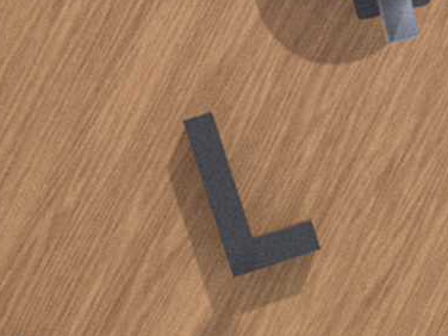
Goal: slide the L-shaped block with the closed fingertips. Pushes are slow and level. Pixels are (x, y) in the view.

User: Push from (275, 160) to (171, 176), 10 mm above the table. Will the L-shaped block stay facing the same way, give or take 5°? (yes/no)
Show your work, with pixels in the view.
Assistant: In the view, it goes mostly left.
The center of mass is at (240, 207).
The push's line passes above the center of mass.
Pushing left, above the center of mass, turns it counterclockwise.
Answer: no
